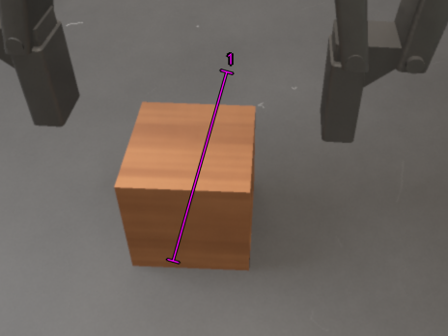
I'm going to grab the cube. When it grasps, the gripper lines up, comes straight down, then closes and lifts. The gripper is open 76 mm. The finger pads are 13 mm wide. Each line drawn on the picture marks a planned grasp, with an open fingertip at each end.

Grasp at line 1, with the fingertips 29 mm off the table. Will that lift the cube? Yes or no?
Yes
